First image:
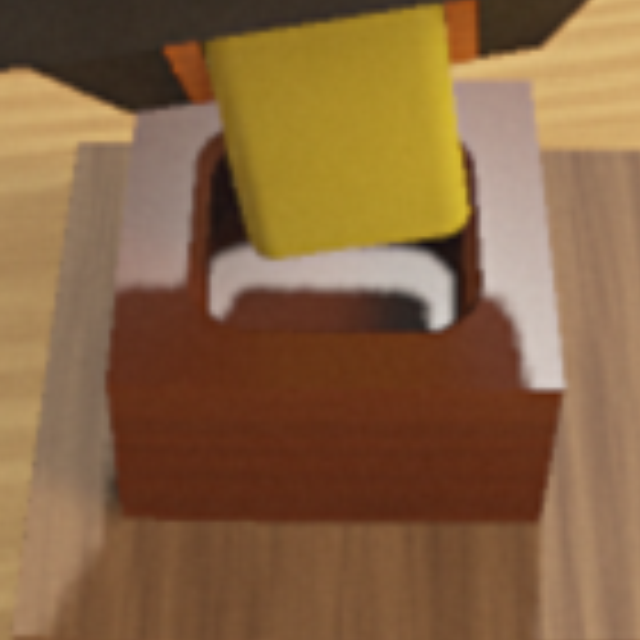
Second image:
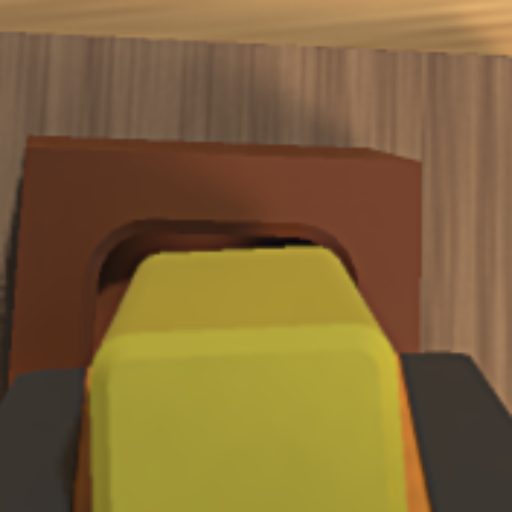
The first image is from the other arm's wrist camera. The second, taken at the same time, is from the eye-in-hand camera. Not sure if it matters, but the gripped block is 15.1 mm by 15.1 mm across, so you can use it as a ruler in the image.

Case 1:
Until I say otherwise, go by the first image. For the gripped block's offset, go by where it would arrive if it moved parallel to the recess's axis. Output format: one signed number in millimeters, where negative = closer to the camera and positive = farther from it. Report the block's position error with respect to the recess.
1.3
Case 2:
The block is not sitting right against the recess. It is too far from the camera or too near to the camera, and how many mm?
Too far from the camera, by 1.3 mm.
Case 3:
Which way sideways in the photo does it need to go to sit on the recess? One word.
left
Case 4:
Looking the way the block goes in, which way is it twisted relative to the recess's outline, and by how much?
Counterclockwise, 5°
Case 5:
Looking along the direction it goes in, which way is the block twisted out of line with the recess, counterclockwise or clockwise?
It's twisted 5° counterclockwise out of line.
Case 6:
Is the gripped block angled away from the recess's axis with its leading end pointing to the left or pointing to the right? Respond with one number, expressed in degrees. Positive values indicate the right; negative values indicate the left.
8
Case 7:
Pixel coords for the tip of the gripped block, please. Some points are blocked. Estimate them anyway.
(353, 180)
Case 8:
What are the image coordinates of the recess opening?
(335, 221)
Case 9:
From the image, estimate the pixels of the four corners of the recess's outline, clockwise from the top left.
(212, 130), (458, 133), (470, 320), (199, 317)
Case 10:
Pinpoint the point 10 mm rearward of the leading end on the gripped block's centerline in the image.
(334, 76)
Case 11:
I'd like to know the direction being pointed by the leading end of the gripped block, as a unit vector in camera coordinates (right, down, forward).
[0.13, 0.77, 0.62]
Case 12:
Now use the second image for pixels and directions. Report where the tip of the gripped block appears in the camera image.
(242, 358)
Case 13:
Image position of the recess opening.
(219, 367)
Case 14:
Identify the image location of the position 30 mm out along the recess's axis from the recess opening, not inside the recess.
(302, 510)
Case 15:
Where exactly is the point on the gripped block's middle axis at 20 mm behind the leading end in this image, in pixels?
(246, 437)
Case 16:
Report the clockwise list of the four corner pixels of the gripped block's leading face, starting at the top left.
(147, 266), (328, 258), (340, 452), (154, 460)
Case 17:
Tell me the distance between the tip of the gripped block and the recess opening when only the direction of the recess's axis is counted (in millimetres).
3.0
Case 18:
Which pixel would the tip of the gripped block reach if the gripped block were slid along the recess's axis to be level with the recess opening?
(236, 348)
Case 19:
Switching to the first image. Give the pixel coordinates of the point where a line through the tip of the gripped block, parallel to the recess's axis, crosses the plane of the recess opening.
(352, 208)
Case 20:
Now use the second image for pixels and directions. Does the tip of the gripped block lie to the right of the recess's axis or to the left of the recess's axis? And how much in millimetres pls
1.3 mm right
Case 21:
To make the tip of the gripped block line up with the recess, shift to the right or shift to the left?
Left
